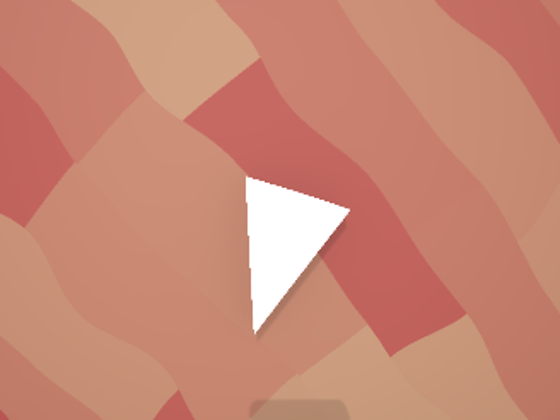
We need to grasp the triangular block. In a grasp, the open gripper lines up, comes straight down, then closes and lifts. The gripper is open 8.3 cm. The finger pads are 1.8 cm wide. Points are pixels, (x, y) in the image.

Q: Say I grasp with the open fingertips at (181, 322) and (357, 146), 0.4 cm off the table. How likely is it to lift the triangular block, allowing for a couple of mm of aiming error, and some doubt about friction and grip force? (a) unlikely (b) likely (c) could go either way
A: c
